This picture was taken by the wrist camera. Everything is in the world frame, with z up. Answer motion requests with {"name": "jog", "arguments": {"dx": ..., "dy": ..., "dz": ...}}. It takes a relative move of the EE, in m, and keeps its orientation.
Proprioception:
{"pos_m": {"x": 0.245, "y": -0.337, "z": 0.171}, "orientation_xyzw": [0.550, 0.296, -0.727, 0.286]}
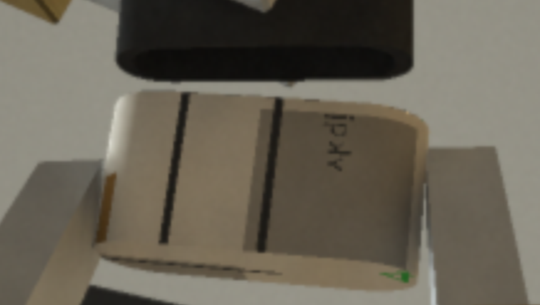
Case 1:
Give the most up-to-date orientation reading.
[0.550, 0.296, -0.727, 0.286]
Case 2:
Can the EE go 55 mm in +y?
{"name": "jog", "arguments": {"dx": 0.000, "dy": 0.055, "dz": 0.000}}
